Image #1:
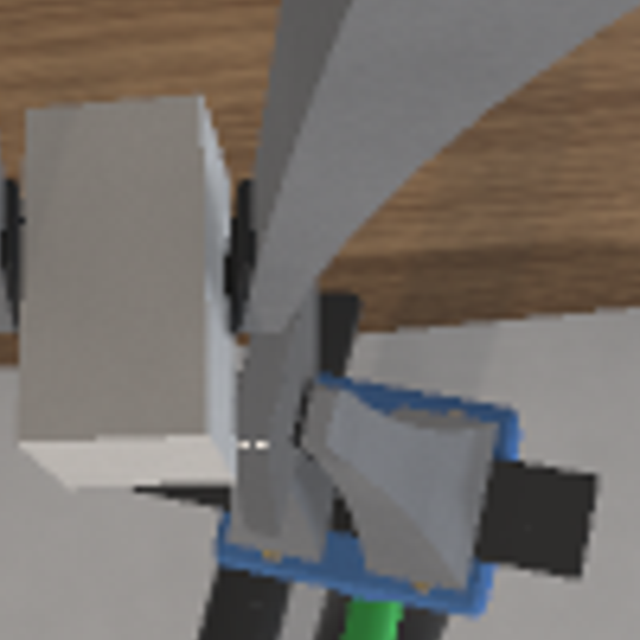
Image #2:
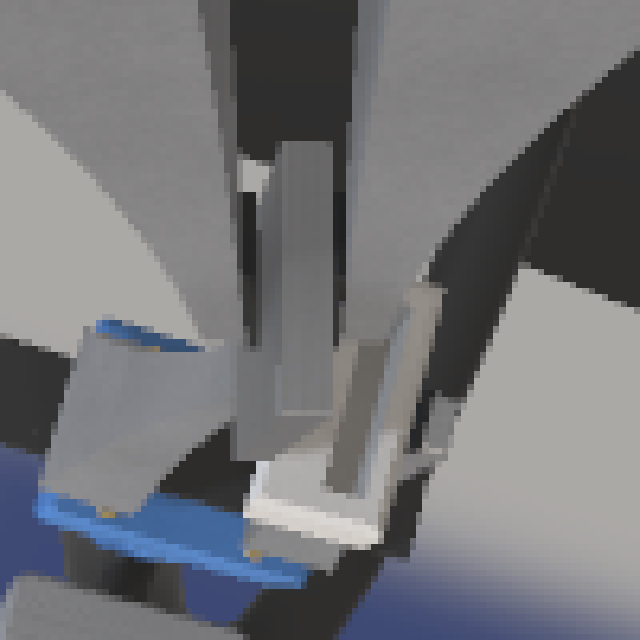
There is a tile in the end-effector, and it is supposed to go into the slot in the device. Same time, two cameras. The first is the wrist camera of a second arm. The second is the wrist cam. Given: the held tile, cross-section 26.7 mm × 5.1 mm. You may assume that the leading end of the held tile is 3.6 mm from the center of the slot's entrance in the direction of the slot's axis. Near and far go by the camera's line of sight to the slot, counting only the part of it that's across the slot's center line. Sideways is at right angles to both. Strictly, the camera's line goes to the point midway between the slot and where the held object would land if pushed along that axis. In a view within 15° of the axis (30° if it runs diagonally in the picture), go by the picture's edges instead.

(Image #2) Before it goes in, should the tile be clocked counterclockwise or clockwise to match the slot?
clockwise
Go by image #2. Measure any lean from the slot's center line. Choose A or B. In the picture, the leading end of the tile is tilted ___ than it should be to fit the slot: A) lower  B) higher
B
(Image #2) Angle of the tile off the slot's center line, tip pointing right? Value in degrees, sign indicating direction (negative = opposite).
-3.3
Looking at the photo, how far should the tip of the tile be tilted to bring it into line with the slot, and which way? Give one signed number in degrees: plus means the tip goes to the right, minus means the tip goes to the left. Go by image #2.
3.3°
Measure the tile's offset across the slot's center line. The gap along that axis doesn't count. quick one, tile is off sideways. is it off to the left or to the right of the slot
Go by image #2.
to the left
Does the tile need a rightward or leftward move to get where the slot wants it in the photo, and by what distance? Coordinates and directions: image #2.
Rightward, 15.9 mm
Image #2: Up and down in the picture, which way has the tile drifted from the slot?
Up
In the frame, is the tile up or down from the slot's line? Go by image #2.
It's up from the line in the frame.
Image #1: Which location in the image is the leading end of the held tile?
[272, 336]
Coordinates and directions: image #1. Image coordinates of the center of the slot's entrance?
[129, 333]
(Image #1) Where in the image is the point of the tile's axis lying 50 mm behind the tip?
[281, 442]
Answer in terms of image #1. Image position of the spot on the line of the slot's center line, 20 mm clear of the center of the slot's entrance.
[158, 379]
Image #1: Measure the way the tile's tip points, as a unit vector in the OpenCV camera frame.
[-0.12, -0.33, -0.94]
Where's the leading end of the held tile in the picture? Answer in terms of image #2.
[253, 361]
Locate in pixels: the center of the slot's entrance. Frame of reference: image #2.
[369, 396]
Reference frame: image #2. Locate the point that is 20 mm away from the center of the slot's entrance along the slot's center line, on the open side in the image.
[387, 370]
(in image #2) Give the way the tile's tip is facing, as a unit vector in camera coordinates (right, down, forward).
[-0.14, 0.17, 0.98]
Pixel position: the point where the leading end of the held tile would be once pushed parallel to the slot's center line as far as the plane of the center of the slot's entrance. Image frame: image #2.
[252, 366]
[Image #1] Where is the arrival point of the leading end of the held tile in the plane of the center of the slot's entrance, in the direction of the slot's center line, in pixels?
[269, 327]
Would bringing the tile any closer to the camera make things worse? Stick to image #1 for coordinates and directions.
Yes
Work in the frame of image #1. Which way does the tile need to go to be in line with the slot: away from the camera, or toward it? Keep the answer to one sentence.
It needs to go away from the camera.
